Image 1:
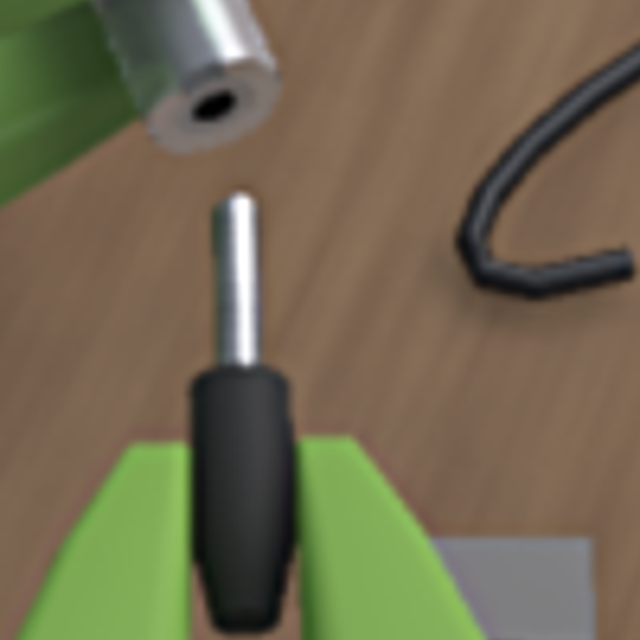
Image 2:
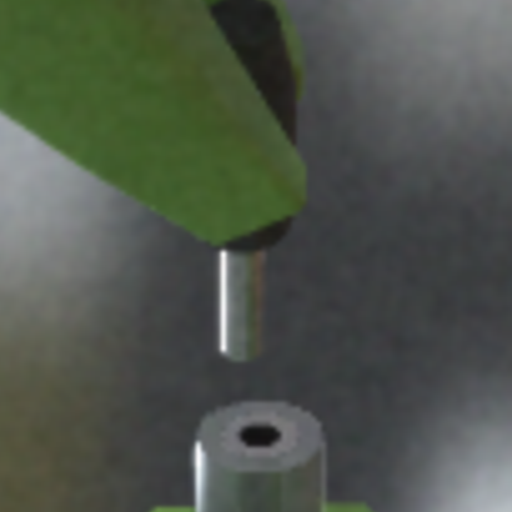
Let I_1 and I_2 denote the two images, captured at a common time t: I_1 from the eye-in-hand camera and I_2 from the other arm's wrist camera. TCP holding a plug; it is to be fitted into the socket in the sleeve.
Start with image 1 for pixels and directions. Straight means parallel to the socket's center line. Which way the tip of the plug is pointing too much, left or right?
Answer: It points too much to the right.
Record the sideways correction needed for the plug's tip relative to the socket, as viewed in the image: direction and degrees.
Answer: Left, 19°
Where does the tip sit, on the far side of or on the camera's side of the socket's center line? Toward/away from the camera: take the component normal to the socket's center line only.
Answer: camera's side
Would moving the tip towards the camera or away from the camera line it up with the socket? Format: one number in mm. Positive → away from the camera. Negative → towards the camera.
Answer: 2
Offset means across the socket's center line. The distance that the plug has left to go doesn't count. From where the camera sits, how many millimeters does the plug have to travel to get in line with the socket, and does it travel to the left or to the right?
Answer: 2 mm, to the right
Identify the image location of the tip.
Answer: [234, 205]
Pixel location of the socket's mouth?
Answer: [214, 106]
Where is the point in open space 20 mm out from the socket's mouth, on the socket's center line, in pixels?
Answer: [294, 286]
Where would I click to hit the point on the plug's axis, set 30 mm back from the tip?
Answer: [242, 517]
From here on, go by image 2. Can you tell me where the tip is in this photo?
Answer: [242, 348]
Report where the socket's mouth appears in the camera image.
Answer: [259, 435]
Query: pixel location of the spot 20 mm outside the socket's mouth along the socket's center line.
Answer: [257, 255]
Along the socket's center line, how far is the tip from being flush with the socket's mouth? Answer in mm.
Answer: 11 mm
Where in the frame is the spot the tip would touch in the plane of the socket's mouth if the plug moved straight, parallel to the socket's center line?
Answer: [244, 449]
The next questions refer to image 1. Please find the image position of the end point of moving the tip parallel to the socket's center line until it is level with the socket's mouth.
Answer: [190, 103]
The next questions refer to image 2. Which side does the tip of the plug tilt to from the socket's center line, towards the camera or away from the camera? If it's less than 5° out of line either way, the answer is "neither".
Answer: away
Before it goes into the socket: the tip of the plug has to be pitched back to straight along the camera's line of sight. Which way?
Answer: Toward the lens
